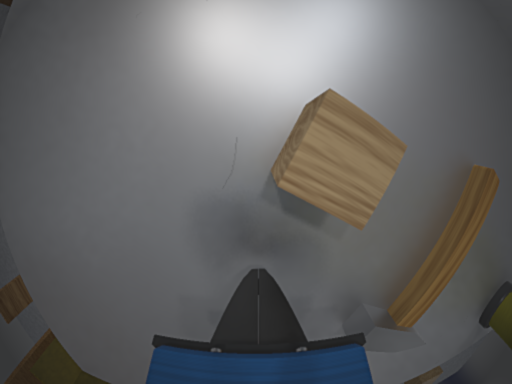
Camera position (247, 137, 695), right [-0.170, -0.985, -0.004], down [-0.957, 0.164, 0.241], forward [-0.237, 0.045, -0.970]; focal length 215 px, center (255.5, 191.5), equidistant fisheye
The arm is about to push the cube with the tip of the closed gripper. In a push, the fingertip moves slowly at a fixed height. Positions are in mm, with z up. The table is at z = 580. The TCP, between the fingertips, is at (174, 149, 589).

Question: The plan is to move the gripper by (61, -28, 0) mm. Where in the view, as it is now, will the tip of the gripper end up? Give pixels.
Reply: (293, 158)

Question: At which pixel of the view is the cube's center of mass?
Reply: (332, 158)

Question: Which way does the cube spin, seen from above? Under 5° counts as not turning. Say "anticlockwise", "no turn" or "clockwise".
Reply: clockwise
